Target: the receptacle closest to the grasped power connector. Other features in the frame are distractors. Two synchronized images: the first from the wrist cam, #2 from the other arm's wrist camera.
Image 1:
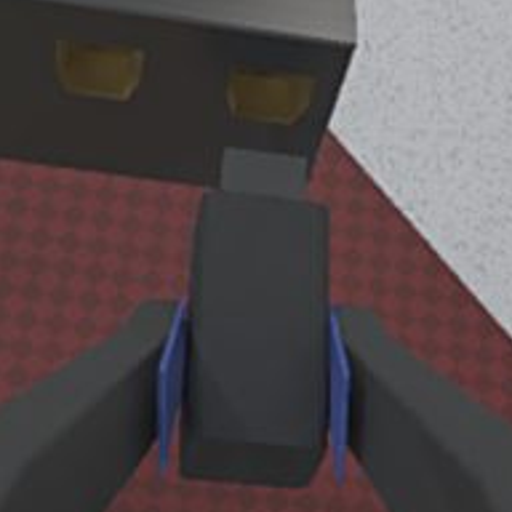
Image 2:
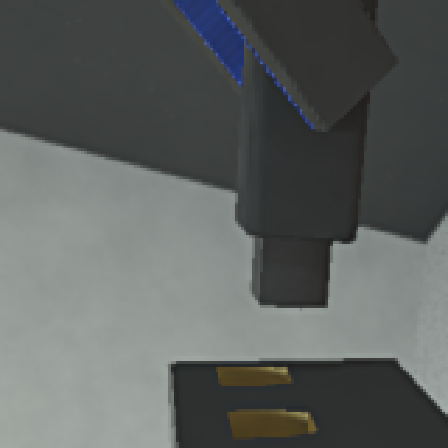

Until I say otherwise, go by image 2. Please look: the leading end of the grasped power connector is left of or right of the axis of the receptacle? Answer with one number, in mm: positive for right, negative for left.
5.4
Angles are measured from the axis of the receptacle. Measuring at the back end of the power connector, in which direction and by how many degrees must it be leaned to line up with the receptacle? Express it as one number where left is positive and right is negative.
+4°
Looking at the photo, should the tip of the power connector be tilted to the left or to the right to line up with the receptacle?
To the right.
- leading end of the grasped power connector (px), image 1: (260, 171)
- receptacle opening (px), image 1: (268, 96)
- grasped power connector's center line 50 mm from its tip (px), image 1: (251, 462)
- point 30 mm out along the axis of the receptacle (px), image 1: (265, 243)
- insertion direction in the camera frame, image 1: [0.03, -0.83, 0.56]
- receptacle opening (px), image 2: (254, 375)
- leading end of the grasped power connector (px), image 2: (288, 301)
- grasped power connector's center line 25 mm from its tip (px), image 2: (300, 128)
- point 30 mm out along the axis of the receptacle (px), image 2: (252, 174)
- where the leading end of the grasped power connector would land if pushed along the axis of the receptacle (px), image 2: (288, 375)
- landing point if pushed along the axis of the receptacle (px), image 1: (261, 119)
